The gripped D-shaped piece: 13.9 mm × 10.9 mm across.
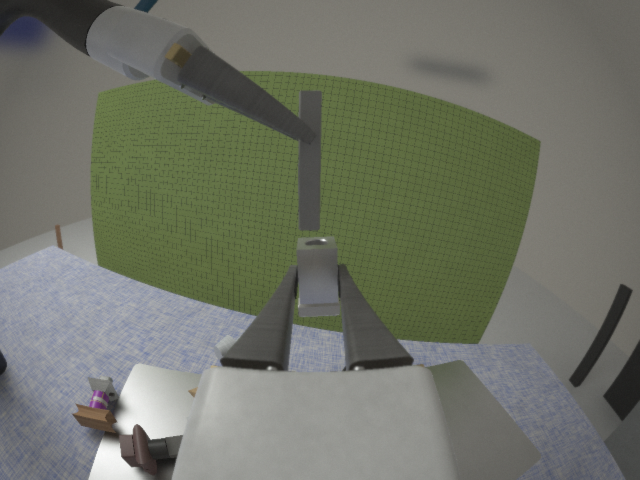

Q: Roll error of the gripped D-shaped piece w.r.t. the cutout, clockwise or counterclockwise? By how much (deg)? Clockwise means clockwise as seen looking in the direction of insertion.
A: 0°
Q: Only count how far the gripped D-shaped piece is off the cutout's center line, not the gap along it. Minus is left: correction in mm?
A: 4.4 mm
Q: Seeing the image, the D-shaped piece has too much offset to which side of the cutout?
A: The left
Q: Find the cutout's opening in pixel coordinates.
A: [316, 242]
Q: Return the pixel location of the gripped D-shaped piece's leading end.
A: [309, 228]
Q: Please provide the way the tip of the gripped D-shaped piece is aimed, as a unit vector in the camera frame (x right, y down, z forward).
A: [-0.01, 0.95, 0.31]
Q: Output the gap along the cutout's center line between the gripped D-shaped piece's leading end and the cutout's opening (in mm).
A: 9.5 mm
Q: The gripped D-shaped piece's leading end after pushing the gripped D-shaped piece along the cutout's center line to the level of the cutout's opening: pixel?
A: [309, 242]
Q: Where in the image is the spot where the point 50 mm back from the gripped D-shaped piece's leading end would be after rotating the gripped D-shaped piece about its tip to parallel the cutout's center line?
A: [306, 150]
